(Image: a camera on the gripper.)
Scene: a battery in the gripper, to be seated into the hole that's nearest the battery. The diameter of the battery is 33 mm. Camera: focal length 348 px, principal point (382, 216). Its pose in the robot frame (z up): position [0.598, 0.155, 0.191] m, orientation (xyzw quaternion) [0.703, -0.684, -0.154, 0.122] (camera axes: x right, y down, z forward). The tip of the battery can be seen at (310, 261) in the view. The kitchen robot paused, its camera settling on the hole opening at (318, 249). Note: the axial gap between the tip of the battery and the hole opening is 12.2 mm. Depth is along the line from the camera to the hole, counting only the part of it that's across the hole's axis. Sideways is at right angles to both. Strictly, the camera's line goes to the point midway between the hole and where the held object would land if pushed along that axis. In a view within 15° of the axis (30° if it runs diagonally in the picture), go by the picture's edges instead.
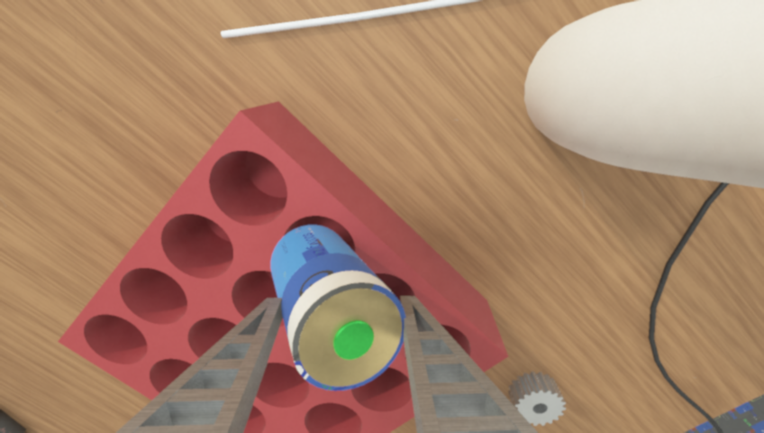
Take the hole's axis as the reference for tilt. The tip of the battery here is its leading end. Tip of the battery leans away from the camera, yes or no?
Yes

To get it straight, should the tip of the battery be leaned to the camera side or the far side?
Lean it 18° to the camera side.

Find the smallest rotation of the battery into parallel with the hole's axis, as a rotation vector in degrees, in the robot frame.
[-25, -8, 0]

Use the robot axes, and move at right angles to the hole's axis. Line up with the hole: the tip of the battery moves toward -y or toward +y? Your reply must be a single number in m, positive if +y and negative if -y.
-0.0010

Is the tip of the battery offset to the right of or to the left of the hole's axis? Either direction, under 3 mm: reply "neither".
neither

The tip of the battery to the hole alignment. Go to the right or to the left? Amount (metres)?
0.0012 m right

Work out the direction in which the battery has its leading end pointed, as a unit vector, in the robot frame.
[-0.13, 0.42, -0.90]

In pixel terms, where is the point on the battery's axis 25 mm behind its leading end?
(323, 285)

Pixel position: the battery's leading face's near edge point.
(322, 226)

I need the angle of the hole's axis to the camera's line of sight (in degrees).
31

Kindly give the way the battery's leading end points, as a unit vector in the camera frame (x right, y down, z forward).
[-0.38, -0.23, 0.90]

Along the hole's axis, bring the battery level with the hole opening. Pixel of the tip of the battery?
(316, 248)
